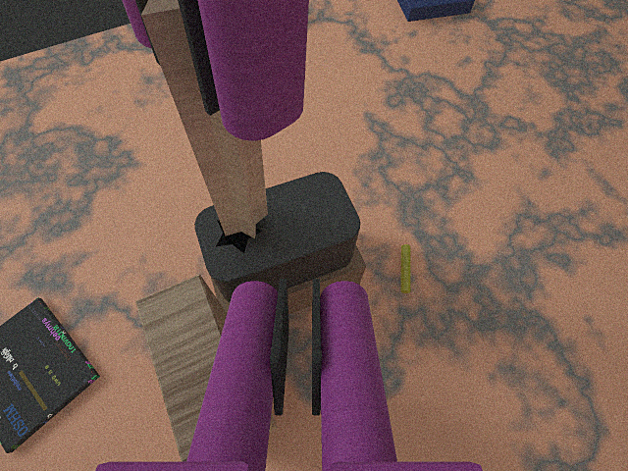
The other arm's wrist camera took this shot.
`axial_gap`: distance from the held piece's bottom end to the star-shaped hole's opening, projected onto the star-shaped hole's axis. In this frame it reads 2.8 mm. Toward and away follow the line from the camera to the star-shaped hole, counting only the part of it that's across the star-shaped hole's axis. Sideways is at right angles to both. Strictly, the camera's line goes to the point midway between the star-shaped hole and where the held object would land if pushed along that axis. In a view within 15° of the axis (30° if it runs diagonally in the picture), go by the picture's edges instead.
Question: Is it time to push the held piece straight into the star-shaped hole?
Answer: Not yet. Tilt the held piece's rear end 5.5 deg to the far side, pivoting on its tip. Roll it 10.1 deg clockwise, as seen from its rear end. Move the held piece 4.4 mm left and 3.8 mm to the near side. Then push it straight in.
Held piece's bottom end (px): (243, 218)
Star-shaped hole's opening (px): (236, 232)
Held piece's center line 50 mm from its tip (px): (227, 153)
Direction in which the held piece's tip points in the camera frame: [-0.07, 0.37, 0.93]
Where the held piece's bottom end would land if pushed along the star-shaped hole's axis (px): (244, 221)
